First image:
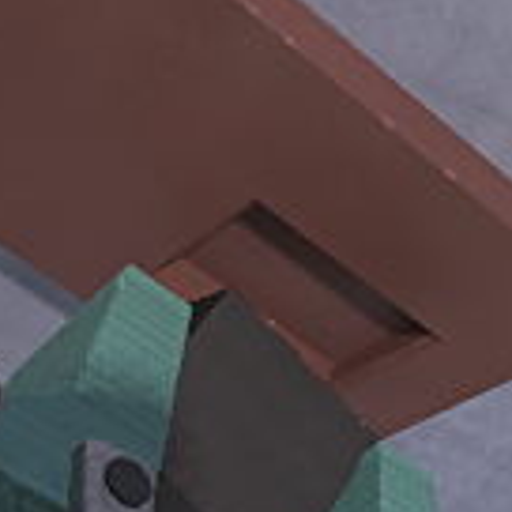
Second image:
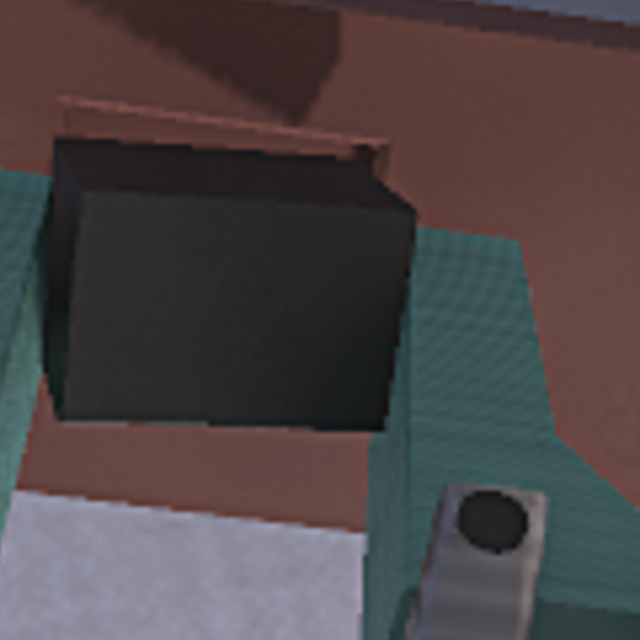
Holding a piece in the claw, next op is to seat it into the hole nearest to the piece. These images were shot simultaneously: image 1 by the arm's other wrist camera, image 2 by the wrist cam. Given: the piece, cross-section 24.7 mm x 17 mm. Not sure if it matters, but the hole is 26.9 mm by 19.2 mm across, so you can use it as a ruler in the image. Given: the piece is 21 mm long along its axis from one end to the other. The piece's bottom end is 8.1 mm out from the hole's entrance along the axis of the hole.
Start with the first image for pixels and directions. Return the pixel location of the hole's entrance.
[293, 308]
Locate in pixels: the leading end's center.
[269, 373]
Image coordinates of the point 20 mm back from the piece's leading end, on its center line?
[167, 506]
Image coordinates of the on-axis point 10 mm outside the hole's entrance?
[273, 374]
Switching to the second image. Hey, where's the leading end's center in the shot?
[194, 246]
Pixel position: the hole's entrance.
[208, 229]
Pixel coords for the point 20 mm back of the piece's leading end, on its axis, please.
[238, 311]
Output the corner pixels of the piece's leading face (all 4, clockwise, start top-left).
[54, 134], [349, 156], [326, 351], [34, 338]
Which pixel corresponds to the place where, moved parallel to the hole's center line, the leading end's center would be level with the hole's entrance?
[202, 201]
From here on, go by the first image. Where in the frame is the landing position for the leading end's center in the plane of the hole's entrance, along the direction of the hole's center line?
[285, 320]
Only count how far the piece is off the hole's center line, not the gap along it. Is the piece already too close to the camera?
No
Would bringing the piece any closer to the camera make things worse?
No
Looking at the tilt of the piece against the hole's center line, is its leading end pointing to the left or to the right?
Right
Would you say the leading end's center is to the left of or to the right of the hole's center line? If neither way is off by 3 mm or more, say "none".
none
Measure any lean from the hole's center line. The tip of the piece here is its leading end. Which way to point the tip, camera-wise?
Away from the camera.
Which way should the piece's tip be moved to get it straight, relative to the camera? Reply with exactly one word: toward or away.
away
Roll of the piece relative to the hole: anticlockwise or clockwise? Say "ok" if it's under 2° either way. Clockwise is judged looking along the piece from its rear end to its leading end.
ok
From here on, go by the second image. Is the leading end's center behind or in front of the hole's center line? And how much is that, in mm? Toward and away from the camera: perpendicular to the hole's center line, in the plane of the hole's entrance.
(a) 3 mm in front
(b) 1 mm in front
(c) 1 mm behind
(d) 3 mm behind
a
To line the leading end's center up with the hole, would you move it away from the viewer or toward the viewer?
Away
